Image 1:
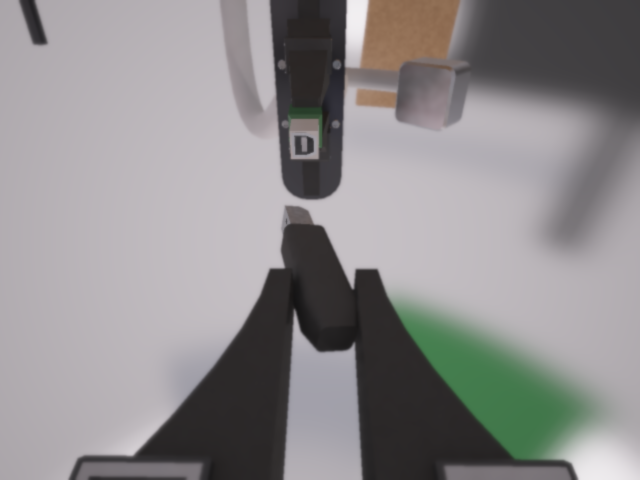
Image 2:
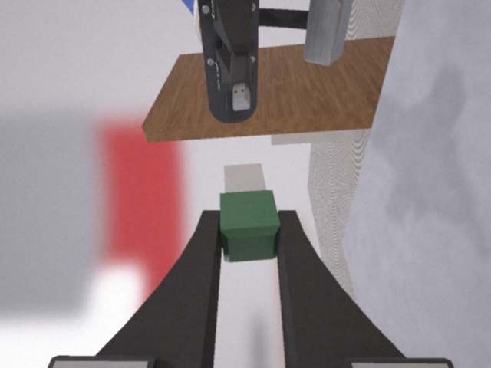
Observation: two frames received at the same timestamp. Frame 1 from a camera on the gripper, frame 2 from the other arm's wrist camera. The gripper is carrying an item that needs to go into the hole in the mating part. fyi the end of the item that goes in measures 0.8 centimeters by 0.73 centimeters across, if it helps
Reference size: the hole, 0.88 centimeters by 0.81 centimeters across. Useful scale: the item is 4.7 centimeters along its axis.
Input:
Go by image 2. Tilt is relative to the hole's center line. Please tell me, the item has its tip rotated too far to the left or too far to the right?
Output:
Too far to the left.
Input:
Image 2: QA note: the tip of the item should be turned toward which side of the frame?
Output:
Right
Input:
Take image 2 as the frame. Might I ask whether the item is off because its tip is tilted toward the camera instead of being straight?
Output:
No
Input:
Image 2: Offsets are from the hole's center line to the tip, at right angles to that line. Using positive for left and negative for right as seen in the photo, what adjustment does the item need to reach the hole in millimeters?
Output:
+3.0 mm
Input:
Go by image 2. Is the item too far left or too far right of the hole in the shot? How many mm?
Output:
Right, 3.0 mm
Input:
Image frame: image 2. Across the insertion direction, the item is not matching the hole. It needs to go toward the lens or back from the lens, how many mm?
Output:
Toward the lens, 1.0 mm.
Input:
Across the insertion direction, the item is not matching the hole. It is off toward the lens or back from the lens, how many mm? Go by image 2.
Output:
Back from the lens, 1.0 mm.
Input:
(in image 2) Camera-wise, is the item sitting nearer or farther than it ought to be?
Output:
farther
